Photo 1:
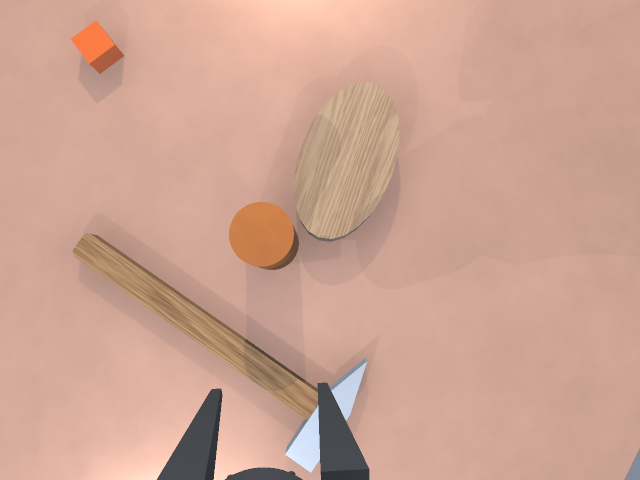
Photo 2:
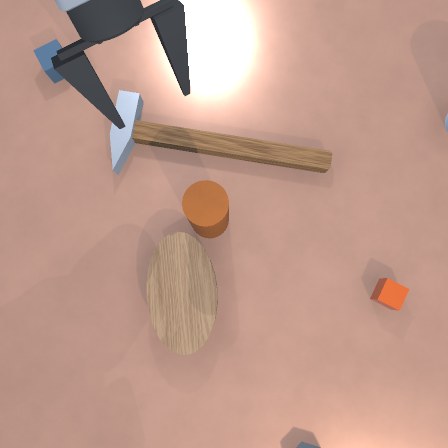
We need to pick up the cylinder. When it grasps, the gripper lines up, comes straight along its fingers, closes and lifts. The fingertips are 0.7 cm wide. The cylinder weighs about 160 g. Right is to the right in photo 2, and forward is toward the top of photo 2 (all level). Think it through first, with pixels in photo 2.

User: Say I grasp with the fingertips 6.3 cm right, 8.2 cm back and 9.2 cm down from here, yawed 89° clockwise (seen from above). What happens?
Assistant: Open fingertips: (205, 183) and (232, 231)
Their height above the table: 1.3 cm
Way in: clear.
The fingers overlap it by 1.7 cm from their tips.
They meet a corner or a slope.
That's too steep for friction to hold.
Answer: It slips out as the fingers close.
